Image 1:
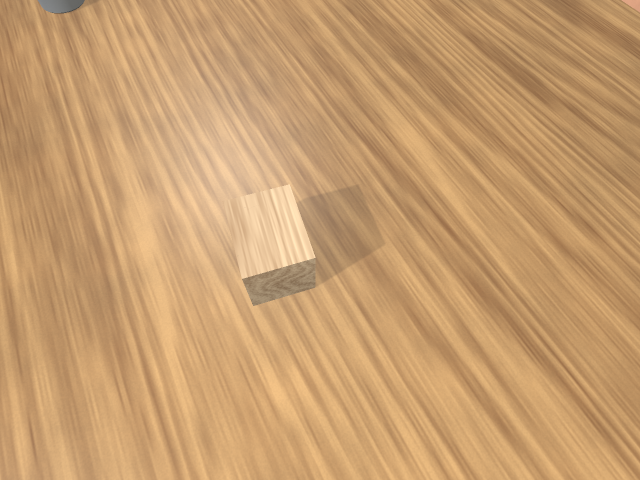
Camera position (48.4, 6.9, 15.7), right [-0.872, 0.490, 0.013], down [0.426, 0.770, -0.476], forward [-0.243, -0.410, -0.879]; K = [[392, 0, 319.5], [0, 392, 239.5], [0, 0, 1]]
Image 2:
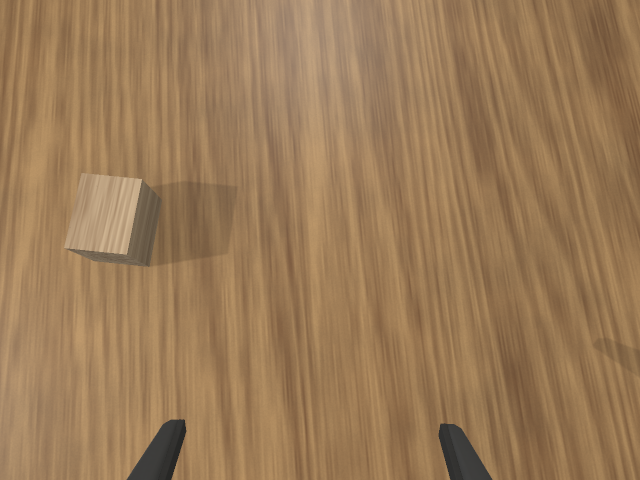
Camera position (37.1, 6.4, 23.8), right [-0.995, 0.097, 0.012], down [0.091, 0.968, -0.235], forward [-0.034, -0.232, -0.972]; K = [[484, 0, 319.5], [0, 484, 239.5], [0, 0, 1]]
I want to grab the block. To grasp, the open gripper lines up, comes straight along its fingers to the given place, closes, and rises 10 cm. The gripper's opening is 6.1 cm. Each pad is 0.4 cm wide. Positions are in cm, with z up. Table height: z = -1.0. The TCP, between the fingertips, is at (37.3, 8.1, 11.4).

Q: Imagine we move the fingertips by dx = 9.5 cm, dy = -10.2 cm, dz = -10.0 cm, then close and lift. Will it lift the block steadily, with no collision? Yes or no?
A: Yes

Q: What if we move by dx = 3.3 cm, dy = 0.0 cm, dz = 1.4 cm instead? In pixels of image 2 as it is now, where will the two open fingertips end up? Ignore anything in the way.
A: (12, 449) and (301, 454)

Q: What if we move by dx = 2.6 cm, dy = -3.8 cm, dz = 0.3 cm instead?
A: (75, 277) and (318, 281)

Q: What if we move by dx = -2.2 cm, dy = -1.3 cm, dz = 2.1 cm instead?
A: (264, 360) and (557, 365)

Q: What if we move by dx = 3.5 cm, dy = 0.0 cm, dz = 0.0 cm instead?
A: (36, 440) and (292, 444)
